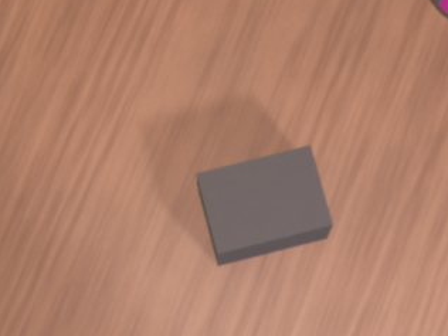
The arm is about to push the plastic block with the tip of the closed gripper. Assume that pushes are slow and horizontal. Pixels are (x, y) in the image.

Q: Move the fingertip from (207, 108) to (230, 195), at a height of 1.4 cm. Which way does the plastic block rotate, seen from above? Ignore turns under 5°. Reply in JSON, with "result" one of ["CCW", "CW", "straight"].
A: {"result": "CCW"}
